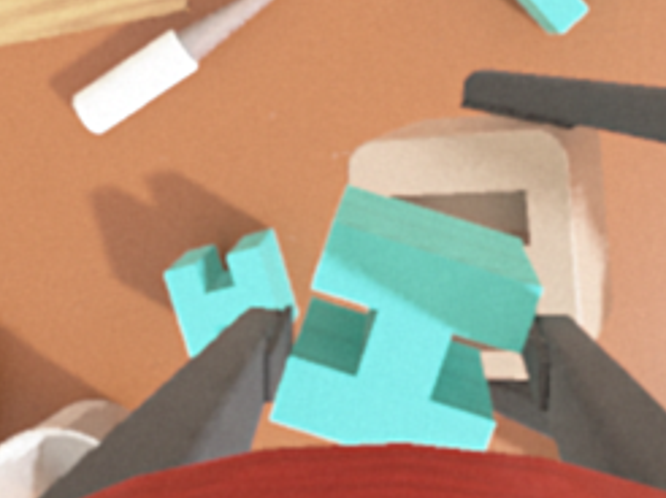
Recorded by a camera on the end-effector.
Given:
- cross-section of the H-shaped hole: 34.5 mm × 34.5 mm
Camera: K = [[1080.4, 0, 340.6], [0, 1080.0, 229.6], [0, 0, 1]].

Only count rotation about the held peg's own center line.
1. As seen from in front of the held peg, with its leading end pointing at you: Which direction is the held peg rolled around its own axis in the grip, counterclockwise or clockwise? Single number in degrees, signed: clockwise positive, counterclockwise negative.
-17
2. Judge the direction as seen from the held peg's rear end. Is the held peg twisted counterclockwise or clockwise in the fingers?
Clockwise
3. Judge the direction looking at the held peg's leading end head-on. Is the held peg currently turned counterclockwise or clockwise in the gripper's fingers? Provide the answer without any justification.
Counterclockwise
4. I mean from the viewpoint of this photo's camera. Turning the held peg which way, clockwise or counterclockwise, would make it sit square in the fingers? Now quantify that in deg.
Counterclockwise, 17°
